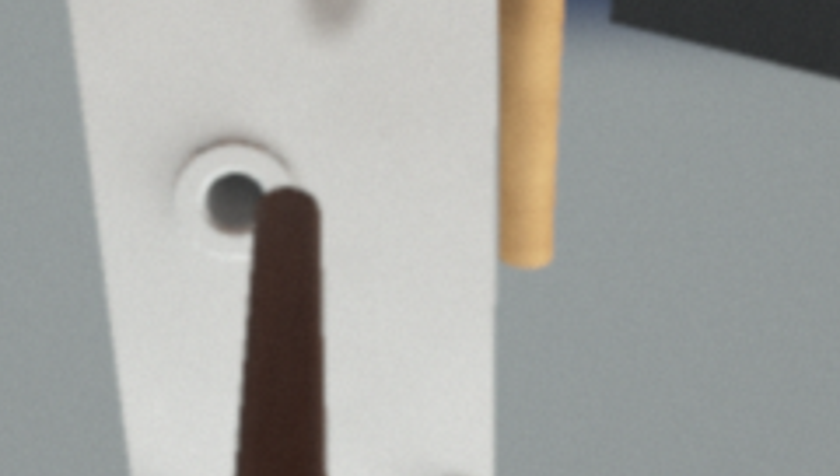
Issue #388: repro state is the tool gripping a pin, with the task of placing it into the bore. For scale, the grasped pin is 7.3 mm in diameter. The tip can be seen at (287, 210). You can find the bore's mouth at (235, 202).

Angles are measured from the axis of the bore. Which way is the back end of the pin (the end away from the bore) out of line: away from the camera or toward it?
Away from the camera

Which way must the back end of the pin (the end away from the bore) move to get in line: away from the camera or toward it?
Toward it

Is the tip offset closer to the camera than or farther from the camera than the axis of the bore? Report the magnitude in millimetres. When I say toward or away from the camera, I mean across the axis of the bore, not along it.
6 mm closer

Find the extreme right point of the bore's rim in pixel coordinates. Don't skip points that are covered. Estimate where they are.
(266, 206)

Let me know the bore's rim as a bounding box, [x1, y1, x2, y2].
[204, 173, 266, 230]

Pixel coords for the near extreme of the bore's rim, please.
(238, 173)

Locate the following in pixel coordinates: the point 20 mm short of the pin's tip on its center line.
(284, 331)

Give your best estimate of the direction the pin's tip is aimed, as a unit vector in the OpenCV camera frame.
[-0.01, -0.51, 0.86]

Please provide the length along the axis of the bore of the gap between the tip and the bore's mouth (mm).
15

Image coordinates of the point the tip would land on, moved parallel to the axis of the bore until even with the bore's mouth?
(290, 163)
